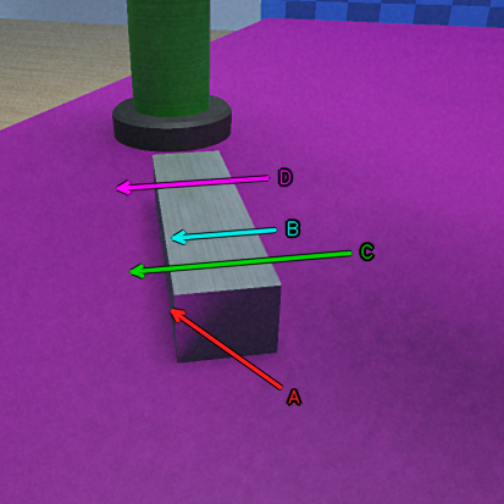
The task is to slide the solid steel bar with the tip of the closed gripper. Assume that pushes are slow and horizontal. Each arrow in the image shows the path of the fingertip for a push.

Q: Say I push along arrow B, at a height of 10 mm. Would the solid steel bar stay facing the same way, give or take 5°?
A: No
